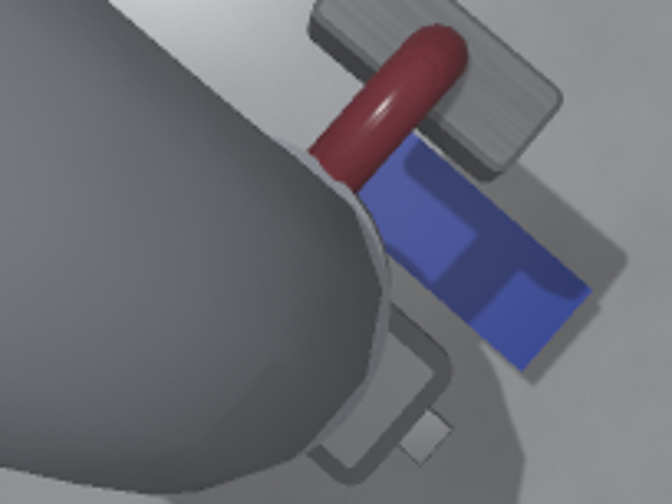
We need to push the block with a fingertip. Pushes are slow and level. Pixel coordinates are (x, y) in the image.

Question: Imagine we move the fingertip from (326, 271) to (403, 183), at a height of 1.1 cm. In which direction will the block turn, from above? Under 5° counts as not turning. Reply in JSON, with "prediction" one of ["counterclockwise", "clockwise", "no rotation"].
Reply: {"prediction": "clockwise"}
